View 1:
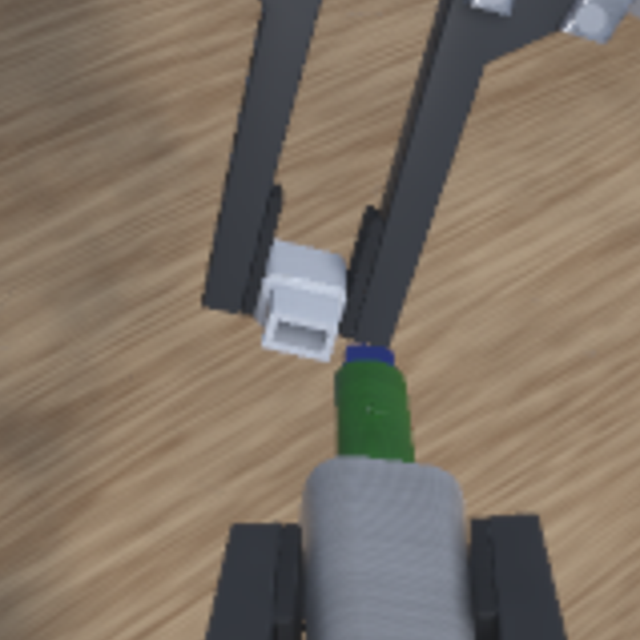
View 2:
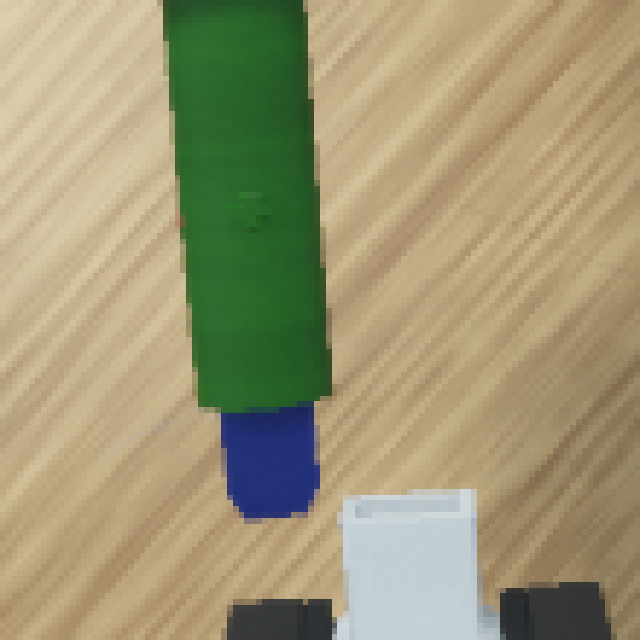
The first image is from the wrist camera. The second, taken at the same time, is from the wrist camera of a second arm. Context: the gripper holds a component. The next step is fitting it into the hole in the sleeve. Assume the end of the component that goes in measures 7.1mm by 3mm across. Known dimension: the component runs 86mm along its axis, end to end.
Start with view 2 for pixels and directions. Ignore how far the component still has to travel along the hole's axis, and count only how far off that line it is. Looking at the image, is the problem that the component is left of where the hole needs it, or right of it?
It's left of it.
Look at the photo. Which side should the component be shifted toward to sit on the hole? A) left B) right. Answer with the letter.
B
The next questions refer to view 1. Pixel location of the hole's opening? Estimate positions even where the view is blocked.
(300, 336)
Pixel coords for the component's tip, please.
(367, 351)
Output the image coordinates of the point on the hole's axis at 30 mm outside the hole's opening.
(299, 437)
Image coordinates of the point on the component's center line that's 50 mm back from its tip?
(382, 536)
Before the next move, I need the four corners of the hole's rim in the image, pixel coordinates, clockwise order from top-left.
(277, 320), (328, 331), (322, 352), (271, 341)
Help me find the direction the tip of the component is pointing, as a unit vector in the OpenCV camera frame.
[-0.05, -0.64, 0.77]
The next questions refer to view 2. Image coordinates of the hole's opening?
(408, 506)
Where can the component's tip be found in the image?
(275, 513)
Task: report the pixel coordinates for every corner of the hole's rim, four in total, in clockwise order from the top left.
(358, 501), (458, 495), (458, 511), (357, 517)
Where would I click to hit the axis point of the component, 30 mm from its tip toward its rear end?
(243, 127)
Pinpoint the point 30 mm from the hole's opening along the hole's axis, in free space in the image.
(384, 119)
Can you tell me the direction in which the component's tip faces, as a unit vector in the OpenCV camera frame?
[0.04, 0.88, 0.46]
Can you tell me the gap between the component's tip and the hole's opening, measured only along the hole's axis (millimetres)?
0.1 mm
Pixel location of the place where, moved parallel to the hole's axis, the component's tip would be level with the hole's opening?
(275, 515)
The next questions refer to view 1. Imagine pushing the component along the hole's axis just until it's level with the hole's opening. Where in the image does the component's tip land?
(367, 350)
